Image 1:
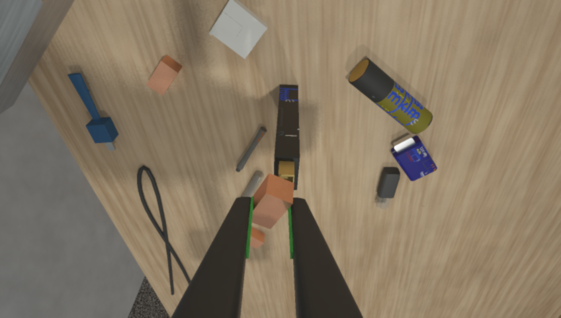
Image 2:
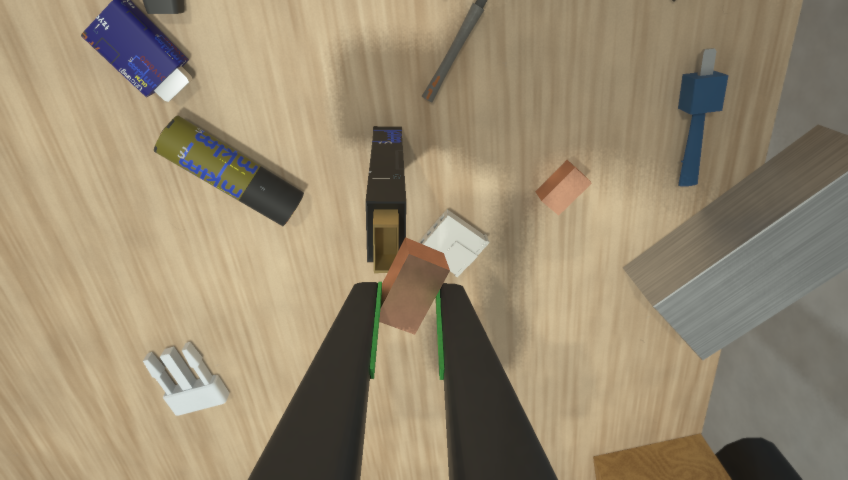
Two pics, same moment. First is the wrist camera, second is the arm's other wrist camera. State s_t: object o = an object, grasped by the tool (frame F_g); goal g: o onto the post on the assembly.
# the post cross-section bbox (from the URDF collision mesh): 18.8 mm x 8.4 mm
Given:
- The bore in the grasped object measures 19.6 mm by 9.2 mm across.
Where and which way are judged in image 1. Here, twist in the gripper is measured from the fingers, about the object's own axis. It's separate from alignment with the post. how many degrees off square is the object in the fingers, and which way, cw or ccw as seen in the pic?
25° cw
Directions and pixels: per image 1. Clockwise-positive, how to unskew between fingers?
-25°
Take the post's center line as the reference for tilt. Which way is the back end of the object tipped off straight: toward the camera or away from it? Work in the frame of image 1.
The back end is tipped away from the camera.
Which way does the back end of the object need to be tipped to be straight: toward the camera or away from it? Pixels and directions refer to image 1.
The back end needs to be tipped toward the camera.
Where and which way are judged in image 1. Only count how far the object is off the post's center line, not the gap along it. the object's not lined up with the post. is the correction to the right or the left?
to the right
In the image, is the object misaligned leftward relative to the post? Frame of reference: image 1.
Yes
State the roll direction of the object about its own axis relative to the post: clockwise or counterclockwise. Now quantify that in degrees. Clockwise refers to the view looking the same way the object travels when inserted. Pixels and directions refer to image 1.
clockwise, 25°
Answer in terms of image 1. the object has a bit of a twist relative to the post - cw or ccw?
cw
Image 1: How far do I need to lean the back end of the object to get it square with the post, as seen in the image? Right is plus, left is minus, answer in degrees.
3°
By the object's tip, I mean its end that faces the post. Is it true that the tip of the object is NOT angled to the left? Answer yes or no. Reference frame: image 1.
yes
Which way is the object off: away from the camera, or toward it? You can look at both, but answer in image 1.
toward
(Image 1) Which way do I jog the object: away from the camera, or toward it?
away
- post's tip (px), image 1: (285, 187)
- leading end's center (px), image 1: (271, 191)
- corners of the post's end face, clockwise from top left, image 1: (278, 174), (294, 175), (292, 200), (277, 200)
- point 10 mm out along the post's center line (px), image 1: (285, 201)
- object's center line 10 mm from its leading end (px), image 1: (269, 207)
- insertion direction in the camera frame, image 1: [0.03, -0.61, 0.79]
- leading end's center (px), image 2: (408, 276)
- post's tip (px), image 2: (385, 249)
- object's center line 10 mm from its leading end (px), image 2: (411, 290)
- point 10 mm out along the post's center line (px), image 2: (385, 264)
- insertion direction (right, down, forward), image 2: [-0.06, -0.46, 0.89]
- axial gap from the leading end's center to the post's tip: 8.9 mm
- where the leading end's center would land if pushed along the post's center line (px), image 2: (407, 262)
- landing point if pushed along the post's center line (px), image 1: (272, 180)
